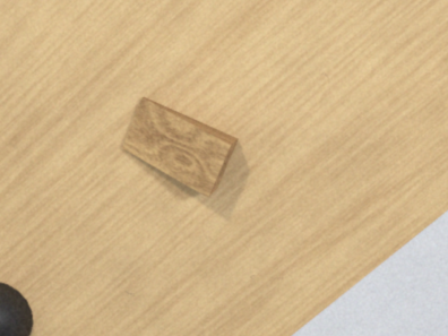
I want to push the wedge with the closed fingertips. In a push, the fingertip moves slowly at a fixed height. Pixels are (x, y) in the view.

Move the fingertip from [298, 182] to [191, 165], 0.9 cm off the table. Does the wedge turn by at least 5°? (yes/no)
yes
